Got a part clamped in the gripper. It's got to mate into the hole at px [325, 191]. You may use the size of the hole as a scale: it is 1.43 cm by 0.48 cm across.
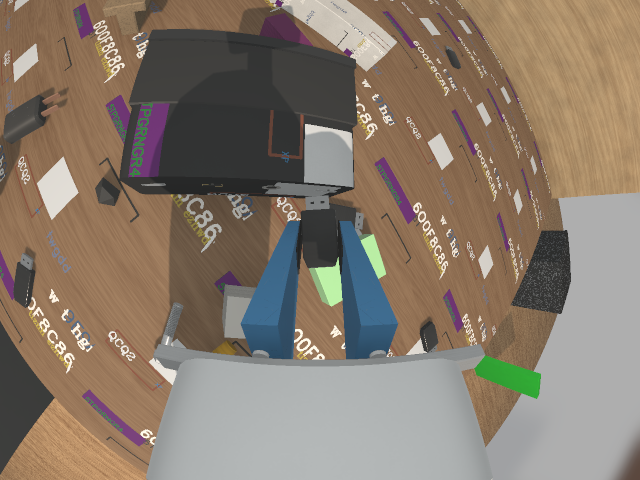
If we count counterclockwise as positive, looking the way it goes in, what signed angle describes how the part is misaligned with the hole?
24°

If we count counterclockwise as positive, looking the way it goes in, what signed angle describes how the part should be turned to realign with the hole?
-24°

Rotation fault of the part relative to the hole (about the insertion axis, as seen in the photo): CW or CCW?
CCW

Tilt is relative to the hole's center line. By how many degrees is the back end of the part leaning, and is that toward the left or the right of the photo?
4°, toward the right.

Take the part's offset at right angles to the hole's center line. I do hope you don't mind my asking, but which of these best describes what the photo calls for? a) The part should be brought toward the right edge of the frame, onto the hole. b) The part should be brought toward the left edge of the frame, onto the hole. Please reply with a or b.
a

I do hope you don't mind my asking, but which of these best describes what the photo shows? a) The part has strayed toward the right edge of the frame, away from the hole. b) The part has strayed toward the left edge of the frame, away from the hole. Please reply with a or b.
b

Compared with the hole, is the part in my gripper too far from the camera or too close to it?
It's too close to the camera.

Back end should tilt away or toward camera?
away

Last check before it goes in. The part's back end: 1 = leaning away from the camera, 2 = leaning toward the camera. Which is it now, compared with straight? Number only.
2
